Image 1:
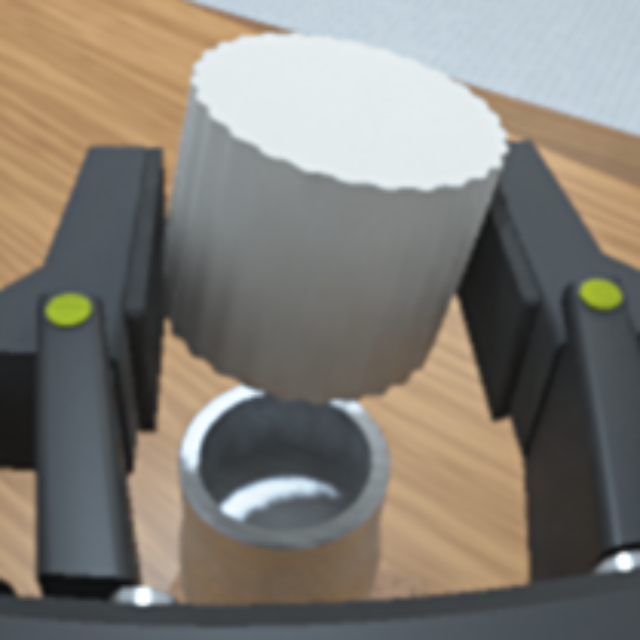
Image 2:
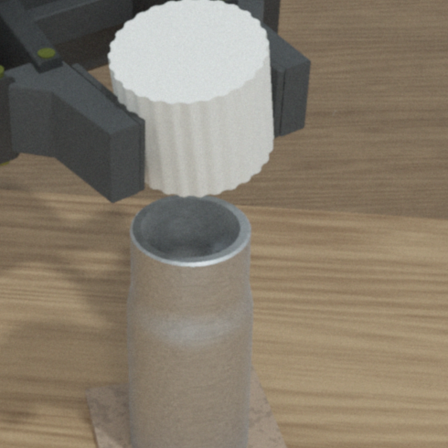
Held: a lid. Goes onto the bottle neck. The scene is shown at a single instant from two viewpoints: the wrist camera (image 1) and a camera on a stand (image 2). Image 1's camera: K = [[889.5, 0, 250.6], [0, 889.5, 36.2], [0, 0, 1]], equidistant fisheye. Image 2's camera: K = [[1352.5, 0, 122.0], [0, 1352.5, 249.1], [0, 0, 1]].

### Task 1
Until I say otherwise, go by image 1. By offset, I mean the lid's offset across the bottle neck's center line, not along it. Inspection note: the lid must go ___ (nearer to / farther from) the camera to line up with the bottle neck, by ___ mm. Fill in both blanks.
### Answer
Nearer to, 5.0 mm
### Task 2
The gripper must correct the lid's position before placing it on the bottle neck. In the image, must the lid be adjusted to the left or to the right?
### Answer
To the left
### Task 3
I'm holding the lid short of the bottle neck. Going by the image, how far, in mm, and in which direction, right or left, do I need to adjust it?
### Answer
0.7 mm, left
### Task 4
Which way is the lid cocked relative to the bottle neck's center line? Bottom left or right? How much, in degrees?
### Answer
left, 10°
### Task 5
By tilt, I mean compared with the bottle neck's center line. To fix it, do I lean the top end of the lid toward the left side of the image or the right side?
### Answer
Left side
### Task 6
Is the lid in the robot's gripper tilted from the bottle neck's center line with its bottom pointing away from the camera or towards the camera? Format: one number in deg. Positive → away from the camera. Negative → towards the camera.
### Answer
-7
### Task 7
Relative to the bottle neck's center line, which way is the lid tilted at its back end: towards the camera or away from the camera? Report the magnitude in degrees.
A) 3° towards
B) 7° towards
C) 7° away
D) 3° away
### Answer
C
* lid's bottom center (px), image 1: (297, 302)
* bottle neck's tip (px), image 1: (284, 457)
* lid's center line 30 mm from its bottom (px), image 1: (348, 114)
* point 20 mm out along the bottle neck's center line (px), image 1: (288, 379)
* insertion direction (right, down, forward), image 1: [0.00, 0.88, 0.48]
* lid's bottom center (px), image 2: (198, 142)
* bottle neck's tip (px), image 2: (190, 227)
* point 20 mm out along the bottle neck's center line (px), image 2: (190, 167)
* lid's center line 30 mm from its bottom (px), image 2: (188, 55)
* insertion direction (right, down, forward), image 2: [0.03, 0.80, 0.60]
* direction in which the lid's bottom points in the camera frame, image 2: [0.12, 0.66, 0.74]
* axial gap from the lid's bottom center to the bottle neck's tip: 31.1 mm
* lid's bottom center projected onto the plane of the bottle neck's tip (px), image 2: (197, 237)
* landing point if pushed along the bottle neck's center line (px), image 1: (290, 432)
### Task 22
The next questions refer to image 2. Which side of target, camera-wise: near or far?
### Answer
Near.
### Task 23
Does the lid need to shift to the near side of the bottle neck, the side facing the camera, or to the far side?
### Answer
far
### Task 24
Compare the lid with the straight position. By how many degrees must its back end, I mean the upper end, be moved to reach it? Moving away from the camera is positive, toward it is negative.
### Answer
+11°
